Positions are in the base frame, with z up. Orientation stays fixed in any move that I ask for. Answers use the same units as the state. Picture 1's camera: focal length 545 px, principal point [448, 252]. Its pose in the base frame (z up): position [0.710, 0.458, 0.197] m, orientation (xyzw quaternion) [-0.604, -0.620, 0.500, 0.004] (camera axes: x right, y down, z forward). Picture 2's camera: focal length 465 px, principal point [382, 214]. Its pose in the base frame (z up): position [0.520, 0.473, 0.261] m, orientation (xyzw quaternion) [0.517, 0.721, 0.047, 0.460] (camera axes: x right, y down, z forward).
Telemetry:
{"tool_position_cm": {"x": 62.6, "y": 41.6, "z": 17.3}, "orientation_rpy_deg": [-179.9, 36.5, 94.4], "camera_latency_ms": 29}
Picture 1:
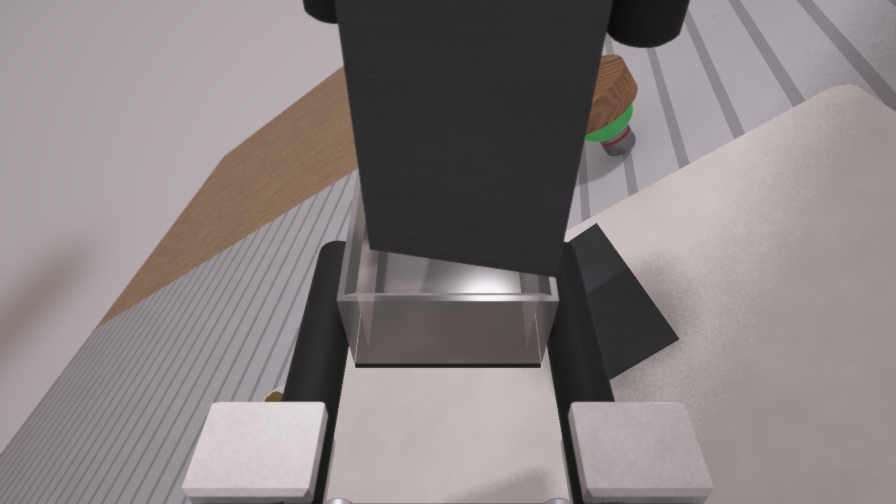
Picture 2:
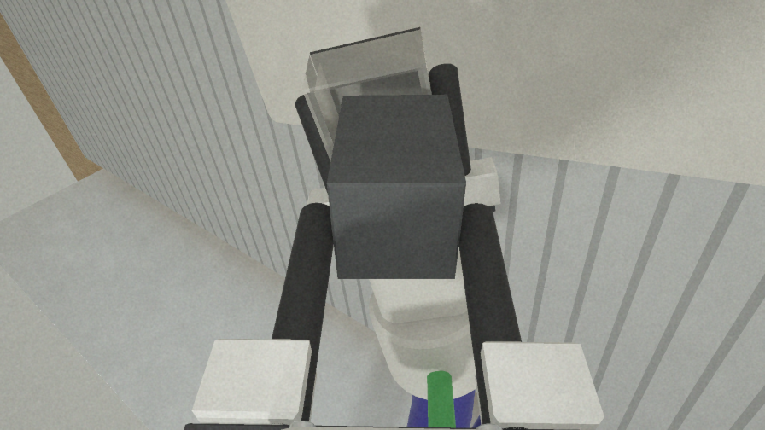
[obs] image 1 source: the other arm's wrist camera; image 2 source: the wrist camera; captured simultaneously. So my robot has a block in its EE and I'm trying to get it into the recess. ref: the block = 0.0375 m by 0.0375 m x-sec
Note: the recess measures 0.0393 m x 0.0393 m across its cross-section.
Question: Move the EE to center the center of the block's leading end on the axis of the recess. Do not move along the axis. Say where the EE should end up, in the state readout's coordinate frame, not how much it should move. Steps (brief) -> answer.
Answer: Now at {"x": 62.6, "y": 41.6, "z": 17.3}
Move by {"x": 0.0, "y": -0.5, "z": 0.4}
x: 62.6 + 0.0 = 62.6
y: 41.6 - 0.5 = 41.1
z: 17.3 + 0.4 = 17.7
So: {"x": 62.6, "y": 41.1, "z": 17.7}
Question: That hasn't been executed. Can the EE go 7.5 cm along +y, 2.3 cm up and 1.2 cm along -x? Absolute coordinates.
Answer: {"x": 61.4, "y": 49.1, "z": 19.6}
